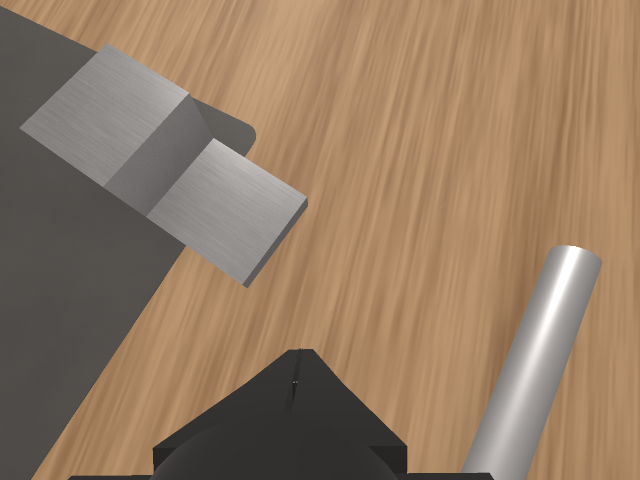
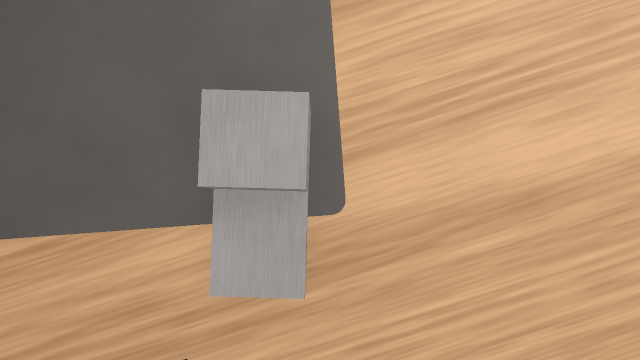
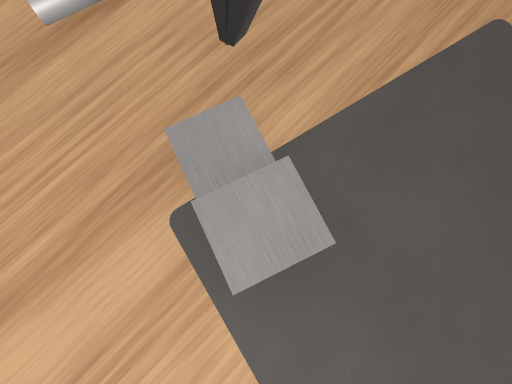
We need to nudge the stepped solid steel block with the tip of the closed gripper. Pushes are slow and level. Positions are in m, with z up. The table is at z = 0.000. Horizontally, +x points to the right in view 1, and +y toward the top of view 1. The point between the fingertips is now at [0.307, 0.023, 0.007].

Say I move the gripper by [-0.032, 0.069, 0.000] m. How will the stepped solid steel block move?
It slides, and turns counterclockwise by about 10° (seen from above).

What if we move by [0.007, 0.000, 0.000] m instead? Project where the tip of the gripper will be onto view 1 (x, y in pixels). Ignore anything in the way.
[317, 366]

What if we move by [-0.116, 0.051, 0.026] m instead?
[25, 241]
